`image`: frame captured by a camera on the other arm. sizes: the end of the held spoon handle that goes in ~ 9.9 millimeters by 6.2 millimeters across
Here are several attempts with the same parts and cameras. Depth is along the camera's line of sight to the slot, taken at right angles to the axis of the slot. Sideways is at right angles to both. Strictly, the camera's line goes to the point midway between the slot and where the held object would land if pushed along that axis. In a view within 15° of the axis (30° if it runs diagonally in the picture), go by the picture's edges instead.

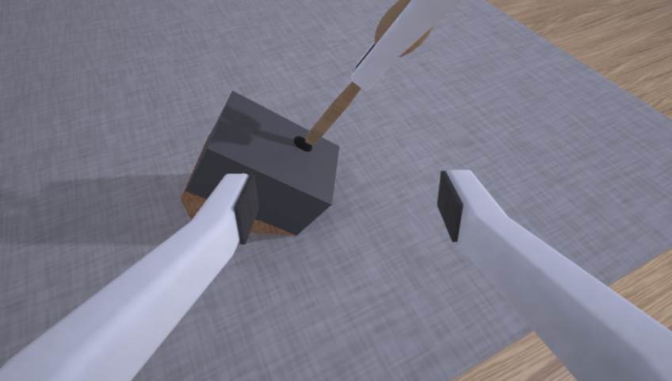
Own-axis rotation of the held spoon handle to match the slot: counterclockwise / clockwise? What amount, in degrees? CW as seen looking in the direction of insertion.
0°
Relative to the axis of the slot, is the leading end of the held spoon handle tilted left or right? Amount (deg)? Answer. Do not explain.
0°
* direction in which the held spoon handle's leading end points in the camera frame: [-0.53, 0.48, 0.70]

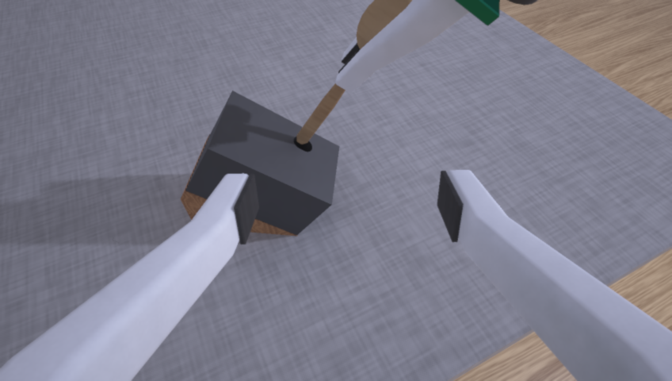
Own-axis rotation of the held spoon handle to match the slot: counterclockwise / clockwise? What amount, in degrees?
6° counterclockwise
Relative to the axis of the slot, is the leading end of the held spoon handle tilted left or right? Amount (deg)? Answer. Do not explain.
2° right
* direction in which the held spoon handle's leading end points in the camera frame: [-0.49, 0.49, 0.72]

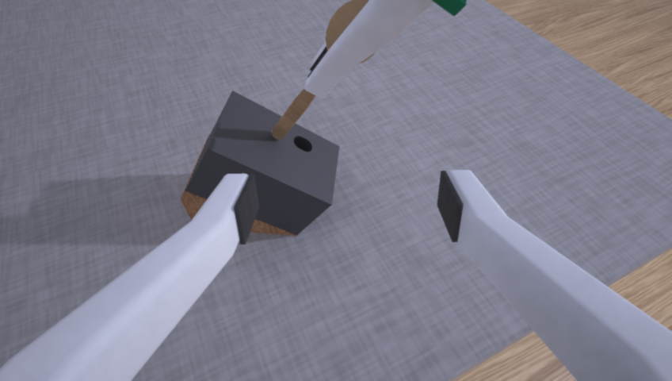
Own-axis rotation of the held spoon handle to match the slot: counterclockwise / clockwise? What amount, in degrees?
15° counterclockwise
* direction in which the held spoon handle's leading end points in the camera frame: [-0.48, 0.35, 0.80]
